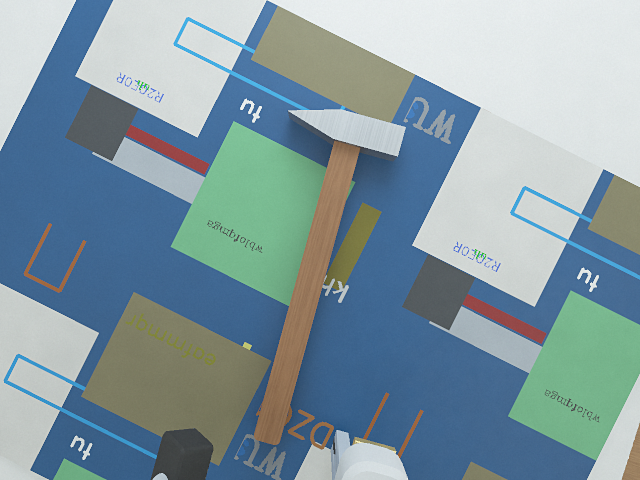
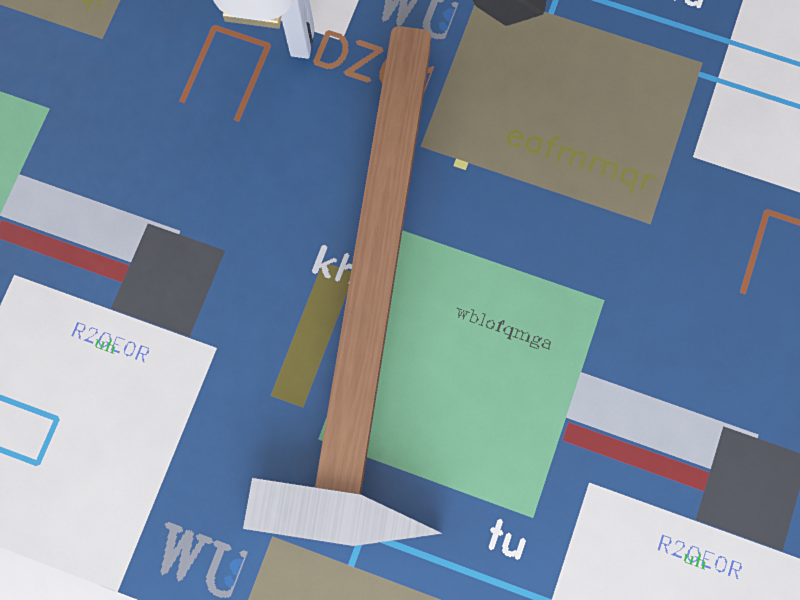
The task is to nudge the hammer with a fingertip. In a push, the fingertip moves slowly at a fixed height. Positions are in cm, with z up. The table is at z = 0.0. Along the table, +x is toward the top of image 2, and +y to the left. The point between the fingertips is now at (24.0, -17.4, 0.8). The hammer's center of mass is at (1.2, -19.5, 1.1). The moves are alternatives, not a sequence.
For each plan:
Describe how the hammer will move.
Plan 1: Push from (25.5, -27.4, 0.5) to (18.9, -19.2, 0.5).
It slides, and turns counterclockwise by about 15° (seen from above).
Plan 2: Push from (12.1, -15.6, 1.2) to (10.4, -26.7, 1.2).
It slides, and turns clockwise by about 35° (seen from above).
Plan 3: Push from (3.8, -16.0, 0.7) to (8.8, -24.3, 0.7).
It slides, and turns clockwise by about 30° (seen from above).
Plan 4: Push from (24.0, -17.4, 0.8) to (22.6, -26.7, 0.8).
It slides, and turns clockwise by about 15° (seen from above).
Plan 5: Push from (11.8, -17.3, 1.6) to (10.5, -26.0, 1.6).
It slides, and turns clockwise by about 30° (seen from above).
